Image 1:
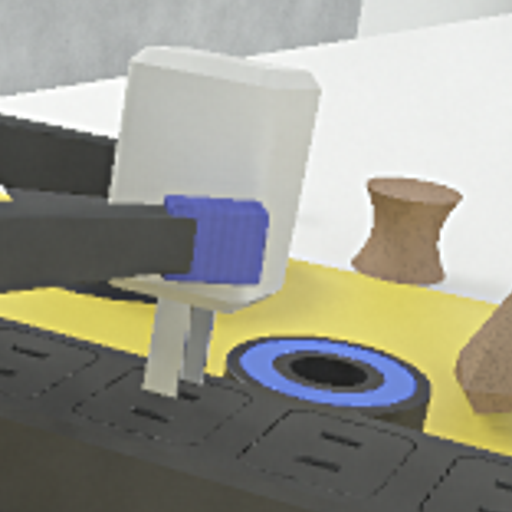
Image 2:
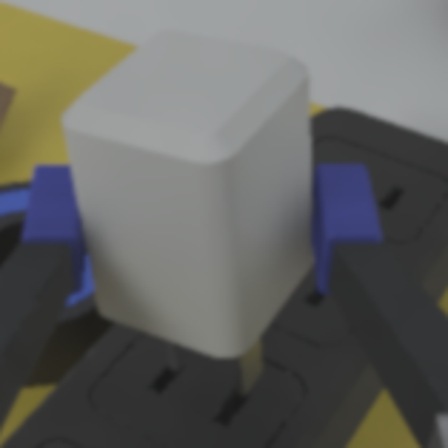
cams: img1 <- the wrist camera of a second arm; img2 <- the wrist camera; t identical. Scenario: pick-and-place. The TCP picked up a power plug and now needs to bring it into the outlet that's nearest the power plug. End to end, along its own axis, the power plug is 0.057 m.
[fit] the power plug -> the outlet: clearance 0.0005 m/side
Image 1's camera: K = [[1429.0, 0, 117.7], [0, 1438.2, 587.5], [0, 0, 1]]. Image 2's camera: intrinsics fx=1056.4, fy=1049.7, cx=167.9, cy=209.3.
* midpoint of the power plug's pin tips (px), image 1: (173, 387)
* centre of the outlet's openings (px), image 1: (164, 403)
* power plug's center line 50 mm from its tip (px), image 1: (222, 102)
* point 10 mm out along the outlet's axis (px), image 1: (170, 352)
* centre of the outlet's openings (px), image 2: (198, 391)
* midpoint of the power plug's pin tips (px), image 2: (216, 371)
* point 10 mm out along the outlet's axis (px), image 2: (199, 352)
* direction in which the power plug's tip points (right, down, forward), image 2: [0.10, 0.79, 0.60]
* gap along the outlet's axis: 4 mm
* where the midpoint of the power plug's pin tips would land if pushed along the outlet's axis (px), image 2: (215, 388)
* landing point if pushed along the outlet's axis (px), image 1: (170, 410)
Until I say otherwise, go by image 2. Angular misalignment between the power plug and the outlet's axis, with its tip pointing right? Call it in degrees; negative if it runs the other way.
6
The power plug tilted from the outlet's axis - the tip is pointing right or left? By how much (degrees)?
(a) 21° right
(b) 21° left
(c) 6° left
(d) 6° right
d
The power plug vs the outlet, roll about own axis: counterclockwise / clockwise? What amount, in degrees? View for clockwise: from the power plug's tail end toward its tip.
counterclockwise, 2°
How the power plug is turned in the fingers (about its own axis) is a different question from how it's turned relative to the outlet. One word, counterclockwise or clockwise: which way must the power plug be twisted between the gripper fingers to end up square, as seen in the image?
counterclockwise
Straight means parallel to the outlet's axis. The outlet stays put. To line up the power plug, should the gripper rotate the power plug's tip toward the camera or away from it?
Rotate the tip 4° away from the camera.
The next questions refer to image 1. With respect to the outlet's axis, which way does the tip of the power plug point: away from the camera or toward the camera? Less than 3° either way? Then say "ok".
toward
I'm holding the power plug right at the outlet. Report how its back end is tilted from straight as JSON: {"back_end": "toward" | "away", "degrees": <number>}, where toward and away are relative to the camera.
{"back_end": "away", "degrees": 6}
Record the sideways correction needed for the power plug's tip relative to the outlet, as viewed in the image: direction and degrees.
Right, 3°
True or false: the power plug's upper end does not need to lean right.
true
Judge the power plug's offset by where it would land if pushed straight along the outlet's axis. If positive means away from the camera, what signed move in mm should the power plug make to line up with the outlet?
+3 mm
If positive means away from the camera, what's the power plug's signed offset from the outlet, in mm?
-3 mm
